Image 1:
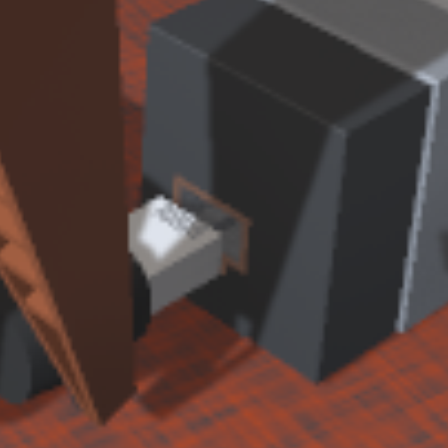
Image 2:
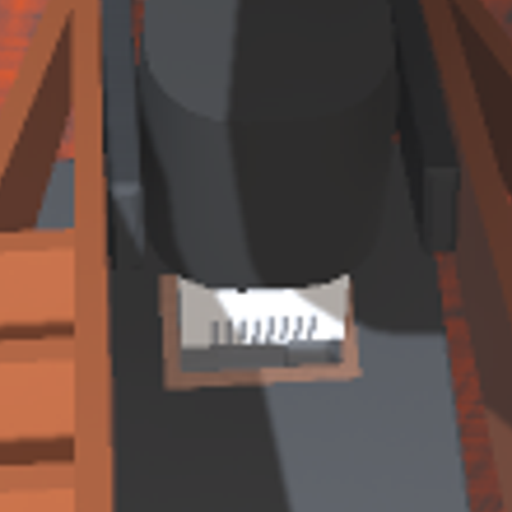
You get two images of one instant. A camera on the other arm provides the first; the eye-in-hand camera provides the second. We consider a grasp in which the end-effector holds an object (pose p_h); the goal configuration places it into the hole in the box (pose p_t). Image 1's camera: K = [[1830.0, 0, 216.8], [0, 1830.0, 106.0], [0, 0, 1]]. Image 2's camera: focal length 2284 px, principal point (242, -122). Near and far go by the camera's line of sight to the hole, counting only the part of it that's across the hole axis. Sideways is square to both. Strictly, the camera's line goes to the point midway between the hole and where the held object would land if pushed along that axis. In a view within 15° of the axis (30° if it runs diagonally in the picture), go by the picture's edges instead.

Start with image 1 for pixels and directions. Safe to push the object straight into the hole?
Yes. It's lined up and straight, so slide it straight in.
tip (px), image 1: (191, 234)
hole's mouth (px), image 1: (209, 223)
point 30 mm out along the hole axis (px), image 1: (44, 316)
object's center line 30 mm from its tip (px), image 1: (23, 329)
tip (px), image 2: (259, 302)
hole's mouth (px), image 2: (258, 326)
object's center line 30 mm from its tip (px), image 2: (266, 74)
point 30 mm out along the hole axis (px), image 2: (266, 106)
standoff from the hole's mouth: 3.6 mm
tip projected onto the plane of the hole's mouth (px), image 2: (258, 325)
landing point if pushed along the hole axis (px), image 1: (209, 224)
